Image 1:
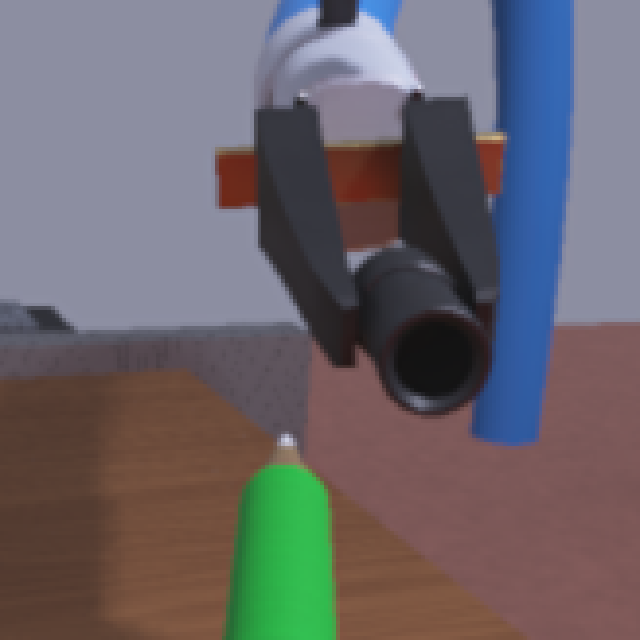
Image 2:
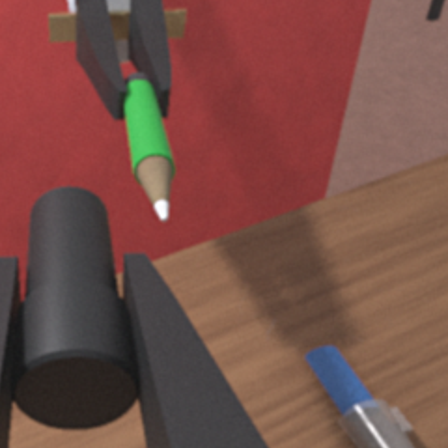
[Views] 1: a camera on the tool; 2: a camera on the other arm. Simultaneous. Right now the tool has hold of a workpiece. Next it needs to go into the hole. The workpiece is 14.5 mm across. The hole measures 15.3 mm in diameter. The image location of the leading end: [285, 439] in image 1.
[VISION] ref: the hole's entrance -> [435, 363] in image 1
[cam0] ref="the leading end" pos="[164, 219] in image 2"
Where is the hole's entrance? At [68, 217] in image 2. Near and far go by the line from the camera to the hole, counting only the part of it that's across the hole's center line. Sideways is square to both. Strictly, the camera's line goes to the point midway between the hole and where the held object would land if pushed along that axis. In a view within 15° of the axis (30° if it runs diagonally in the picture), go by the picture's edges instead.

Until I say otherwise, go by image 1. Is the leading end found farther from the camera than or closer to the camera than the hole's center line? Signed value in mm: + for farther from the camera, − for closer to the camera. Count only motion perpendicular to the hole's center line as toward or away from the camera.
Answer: 0.4

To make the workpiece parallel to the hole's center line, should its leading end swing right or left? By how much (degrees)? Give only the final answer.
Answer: 4° left

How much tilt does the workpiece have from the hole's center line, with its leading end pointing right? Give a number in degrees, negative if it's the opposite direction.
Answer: 4

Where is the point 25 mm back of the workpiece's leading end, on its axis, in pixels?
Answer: [284, 495]

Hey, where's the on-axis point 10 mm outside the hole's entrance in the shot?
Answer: [445, 379]

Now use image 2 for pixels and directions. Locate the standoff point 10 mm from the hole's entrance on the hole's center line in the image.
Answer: [68, 197]

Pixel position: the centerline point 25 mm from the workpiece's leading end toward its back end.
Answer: [155, 177]

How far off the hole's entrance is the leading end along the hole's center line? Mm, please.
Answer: 10.9 mm

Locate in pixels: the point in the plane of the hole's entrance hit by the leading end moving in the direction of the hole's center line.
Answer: [171, 242]

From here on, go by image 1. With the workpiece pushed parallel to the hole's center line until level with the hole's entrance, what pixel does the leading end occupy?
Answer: [283, 420]

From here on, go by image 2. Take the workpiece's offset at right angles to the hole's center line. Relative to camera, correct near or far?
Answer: Near

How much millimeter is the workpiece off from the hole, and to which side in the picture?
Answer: 27.2 mm to the right

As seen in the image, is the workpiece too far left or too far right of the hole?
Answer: Too far right
